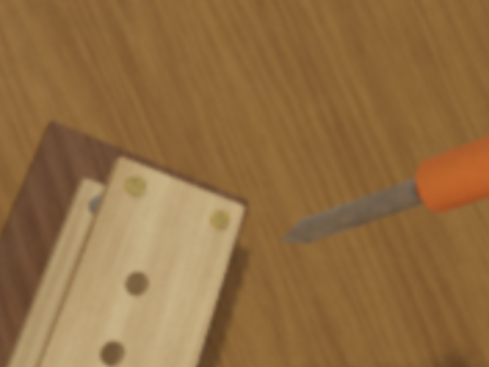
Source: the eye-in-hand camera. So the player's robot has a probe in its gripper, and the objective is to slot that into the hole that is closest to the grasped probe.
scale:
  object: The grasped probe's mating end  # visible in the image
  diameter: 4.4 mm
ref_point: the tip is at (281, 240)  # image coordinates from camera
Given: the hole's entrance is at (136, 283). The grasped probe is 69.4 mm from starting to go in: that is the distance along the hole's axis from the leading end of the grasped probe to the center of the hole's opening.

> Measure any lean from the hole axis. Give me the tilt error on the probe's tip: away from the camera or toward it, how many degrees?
Toward the camera, 12°

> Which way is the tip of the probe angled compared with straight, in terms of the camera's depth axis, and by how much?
Toward the camera, 12°
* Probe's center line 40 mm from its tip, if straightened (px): (409, 197)
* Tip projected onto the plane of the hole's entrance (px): (136, 288)
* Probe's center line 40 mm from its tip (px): (446, 181)

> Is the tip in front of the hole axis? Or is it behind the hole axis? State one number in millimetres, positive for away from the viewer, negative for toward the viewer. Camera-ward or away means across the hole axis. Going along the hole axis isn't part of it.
0
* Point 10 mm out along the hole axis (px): (153, 278)
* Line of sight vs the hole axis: 22°
